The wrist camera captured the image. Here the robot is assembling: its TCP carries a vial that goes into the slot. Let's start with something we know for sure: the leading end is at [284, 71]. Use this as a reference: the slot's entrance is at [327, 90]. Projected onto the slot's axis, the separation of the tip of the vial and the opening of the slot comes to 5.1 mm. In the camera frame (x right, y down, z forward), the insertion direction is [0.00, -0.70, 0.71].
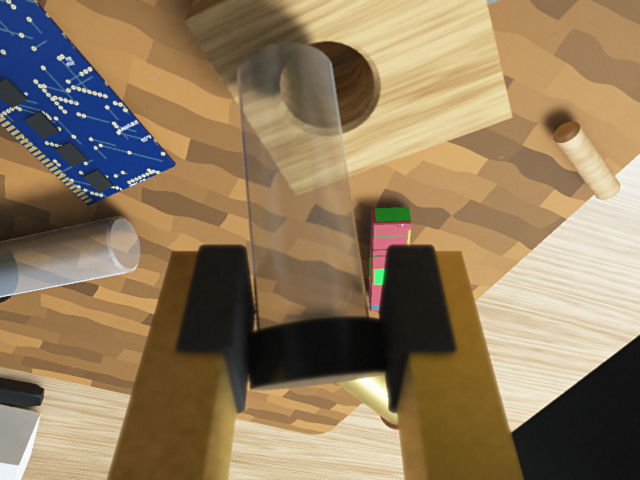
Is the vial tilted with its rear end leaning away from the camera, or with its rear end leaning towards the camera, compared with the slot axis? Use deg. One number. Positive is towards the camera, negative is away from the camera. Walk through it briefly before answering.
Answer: If it were straight, the vial would be seen about 27° from end-on
It's seen about 54° from end-on
Its rear end leans 54 - 27 = 27° away from the camera, so its leading end points towards the camera
Answer: -27
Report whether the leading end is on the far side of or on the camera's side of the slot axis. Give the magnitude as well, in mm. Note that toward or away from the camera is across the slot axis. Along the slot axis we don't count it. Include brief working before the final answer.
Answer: Leading end at [284, 71], slot at [327, 90]
Gap along the axis ≈ 5.1 mm
Pushed straight in, it lands at [285, 62]
Its miss has a component of 26.0 px towards the camera
Scale that way ≈ 3.62 px/mm
Offset = 26.0 / 3.62 = 7.2 mm
Answer: camera's side, 7.2 mm
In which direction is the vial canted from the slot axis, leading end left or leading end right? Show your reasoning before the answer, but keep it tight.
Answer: Leading end at [284, 71]
50 mm back along its center line: [306, 267]
If it were straight, that would be at [270, 204]
The difference has a component of 36.7 px right
At about 5.1 px/mm, that's 36.7 / 5.1 = 7.2 mm
Its rear end leans asin(7.2 / 50) = 8° that way, so its leading end points left
Answer: left
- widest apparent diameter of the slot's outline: 95 px
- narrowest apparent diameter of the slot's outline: 87 px
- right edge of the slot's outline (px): [374, 92]
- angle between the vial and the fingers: 28 deg
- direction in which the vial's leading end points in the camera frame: [-0.12, -0.94, 0.31]
